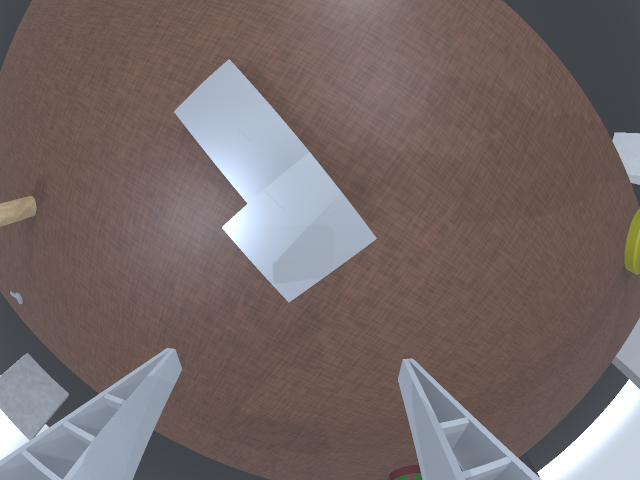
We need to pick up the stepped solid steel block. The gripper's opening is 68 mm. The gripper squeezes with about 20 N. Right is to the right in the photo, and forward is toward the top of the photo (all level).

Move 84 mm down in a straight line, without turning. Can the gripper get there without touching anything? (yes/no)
yes
